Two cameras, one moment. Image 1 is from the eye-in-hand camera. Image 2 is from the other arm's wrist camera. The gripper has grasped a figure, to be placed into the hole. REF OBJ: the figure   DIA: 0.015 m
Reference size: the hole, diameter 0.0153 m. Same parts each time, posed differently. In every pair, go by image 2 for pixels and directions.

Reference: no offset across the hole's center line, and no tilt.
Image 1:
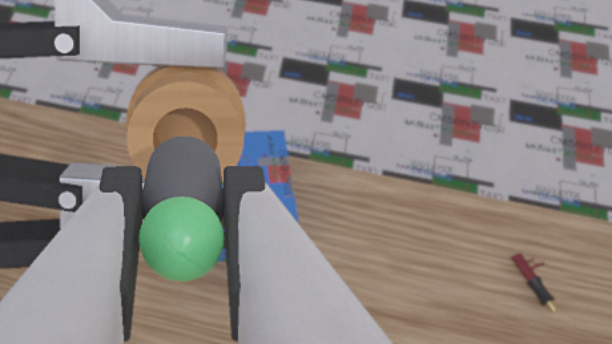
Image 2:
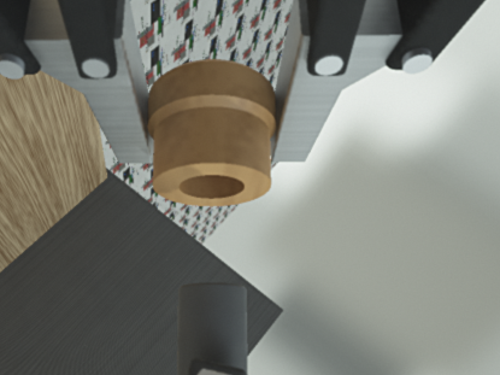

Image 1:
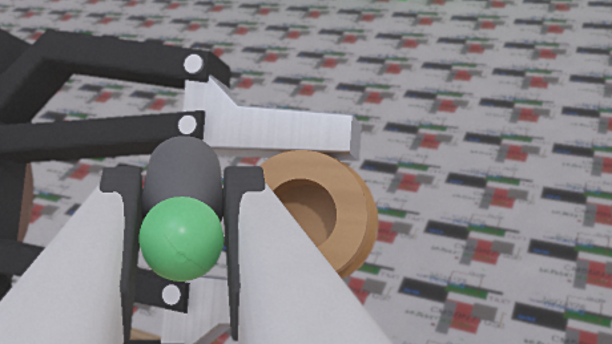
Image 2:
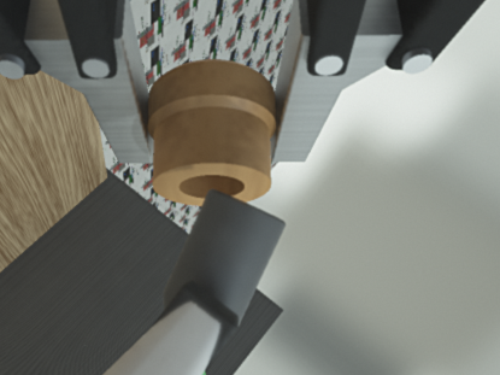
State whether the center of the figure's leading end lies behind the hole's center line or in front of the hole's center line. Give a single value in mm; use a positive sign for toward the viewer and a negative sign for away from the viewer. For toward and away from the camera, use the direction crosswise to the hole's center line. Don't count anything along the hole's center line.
22
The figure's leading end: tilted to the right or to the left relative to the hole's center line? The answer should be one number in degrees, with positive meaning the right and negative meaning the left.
25
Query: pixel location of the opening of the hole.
(211, 187)
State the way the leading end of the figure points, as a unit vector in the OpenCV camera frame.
[0.41, -0.91, -0.11]
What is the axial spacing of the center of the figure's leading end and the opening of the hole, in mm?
12 mm
